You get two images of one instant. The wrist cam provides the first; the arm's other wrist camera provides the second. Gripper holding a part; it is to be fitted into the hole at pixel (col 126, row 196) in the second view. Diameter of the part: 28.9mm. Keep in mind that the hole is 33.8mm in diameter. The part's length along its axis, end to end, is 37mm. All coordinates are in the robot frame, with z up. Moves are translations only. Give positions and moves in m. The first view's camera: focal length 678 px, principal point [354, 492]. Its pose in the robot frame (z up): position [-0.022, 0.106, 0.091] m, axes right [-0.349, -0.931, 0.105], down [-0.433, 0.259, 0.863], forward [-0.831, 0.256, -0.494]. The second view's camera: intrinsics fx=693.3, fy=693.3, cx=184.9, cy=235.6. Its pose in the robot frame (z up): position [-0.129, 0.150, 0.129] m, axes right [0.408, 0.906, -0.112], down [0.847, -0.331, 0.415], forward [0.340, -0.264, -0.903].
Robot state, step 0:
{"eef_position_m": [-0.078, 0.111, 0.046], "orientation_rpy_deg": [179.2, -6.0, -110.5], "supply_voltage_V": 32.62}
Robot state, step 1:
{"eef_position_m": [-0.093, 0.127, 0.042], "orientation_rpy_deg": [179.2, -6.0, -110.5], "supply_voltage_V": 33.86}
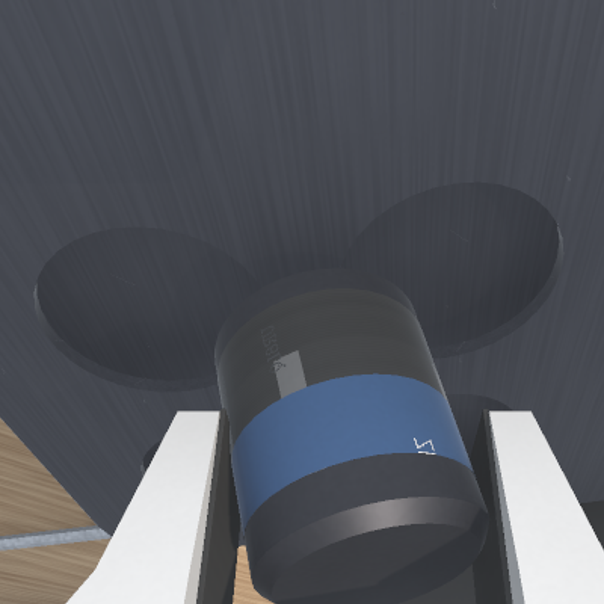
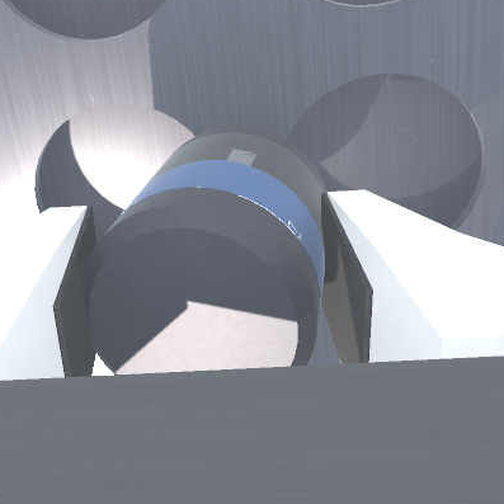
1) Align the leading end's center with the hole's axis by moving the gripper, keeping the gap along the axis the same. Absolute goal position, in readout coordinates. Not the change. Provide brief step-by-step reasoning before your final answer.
Now at [-0.093, 0.127, 0.042]
Move by [-0.007, -0.020, 0.000]
x: -0.093 - 0.007 = -0.100
y: 0.127 - 0.020 = 0.107
z: 0.042 + 0.000 = 0.042
Answer: [-0.100, 0.107, 0.042]
